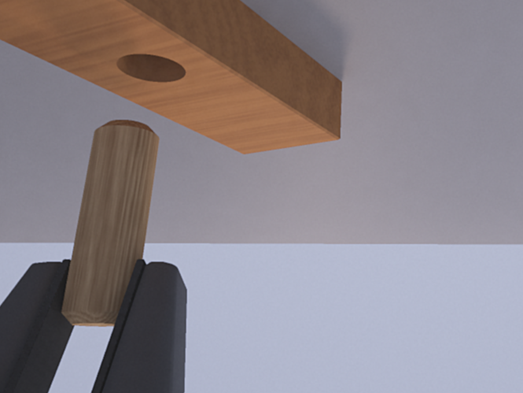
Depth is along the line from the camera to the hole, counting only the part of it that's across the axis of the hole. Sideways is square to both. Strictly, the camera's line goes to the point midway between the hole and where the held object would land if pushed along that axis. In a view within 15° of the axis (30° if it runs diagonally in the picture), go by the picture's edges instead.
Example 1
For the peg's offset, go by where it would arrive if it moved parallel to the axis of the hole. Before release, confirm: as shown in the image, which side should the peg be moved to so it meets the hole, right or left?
Right
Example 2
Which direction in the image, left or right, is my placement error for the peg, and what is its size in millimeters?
Left, 2 mm
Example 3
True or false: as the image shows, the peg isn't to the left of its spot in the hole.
False
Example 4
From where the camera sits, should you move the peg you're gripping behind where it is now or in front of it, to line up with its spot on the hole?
In front
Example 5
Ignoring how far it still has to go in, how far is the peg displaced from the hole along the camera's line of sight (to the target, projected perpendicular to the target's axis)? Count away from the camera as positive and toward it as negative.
+10 mm
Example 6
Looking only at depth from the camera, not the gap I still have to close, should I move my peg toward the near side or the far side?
Toward the near side.
